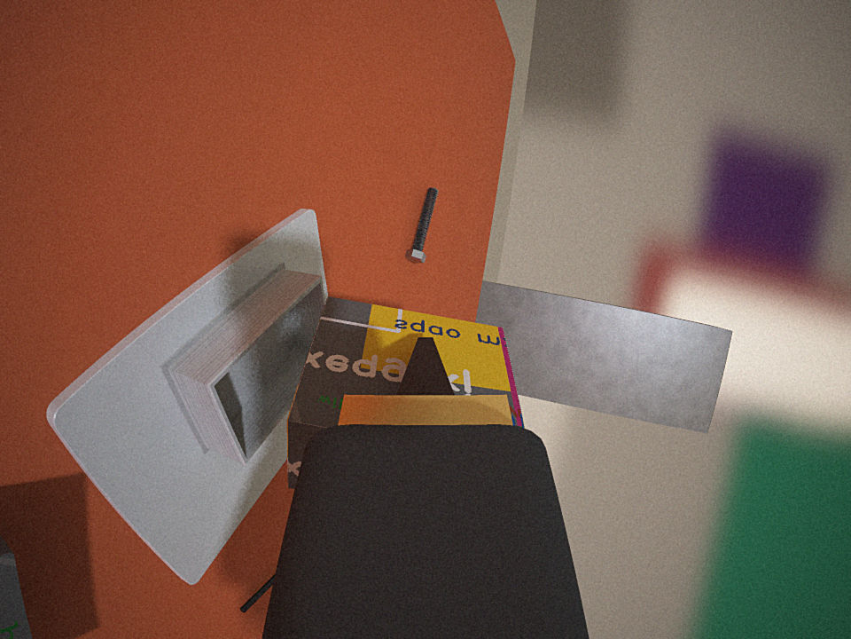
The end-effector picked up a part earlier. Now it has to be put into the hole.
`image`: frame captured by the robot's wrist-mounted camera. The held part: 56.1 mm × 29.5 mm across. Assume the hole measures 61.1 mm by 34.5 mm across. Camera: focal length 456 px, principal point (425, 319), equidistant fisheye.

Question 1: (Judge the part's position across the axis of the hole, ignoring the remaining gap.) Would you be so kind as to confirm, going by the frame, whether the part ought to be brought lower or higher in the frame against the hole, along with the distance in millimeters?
Higher, 3.5 mm

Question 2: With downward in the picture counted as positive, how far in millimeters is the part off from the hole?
+3.5 mm

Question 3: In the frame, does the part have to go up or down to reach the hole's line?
It has to go up in the frame.

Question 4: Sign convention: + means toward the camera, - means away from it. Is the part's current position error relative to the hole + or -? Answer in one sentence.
The error is +.

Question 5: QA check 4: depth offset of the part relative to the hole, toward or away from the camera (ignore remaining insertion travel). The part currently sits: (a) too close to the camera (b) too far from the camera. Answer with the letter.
a

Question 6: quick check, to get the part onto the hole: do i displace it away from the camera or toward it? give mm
away from the camera, 14.9 mm

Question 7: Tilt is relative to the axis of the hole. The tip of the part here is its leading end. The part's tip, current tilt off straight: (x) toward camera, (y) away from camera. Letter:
x

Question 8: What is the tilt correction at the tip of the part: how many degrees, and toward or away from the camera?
24° away from the camera

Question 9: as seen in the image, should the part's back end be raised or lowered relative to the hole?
it should be lowered.
